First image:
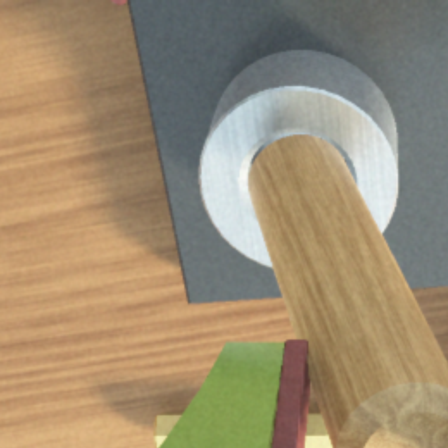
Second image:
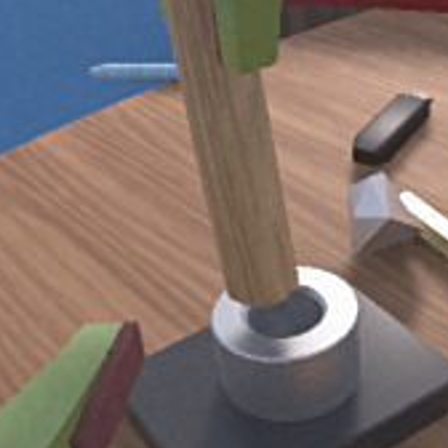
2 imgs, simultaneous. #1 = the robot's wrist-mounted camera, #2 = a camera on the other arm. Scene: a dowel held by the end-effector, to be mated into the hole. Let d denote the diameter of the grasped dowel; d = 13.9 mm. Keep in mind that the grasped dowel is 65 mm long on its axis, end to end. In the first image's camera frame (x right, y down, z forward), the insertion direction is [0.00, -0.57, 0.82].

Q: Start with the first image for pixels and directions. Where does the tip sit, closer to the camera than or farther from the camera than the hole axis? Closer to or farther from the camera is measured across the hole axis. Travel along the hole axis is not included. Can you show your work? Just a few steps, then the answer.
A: The first image: tip at [295, 176], hole at [298, 185]
The second image: tip at [265, 295], hole at [284, 309]
Let g be the gap along the axis, d the offset away from the first image's camera, and s the offset to the right in the first image
s ≈ -0.5 mm
In the first image it looks -1.0 mm out along the axis: 0.41 g + 0.91 d = -1.0
In the second image it looks 3.1 mm out along the axis: 0.78 g + 0.15 d + 0.61 s = 3.1
Solving: g = 5.0 mm, d = -3.4 mm
Answer: closer
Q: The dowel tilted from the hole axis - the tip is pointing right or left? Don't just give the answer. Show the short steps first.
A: Tip at [295, 176]
50 mm back along its center line: [377, 372]
If it were straight, that would be at [265, 373]
The difference has a component of 111.2 px right
At about 9.66 px/mm, that's 111.2 / 9.66 = 11.5 mm
Its rear end leans asin(11.5 / 50) = 13° that way, so its tip points left
Answer: left
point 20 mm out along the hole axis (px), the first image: [288, 248]
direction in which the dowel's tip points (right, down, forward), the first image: [-0.23, -0.57, 0.79]
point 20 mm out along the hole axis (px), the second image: [274, 223]
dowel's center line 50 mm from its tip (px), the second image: [212, 32]
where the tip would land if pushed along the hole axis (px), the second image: [268, 316]
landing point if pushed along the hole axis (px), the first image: [298, 162]
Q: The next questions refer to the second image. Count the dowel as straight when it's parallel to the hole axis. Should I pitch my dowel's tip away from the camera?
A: Yes.
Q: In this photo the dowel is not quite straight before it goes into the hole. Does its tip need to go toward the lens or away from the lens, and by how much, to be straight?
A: Away from the lens, 13°
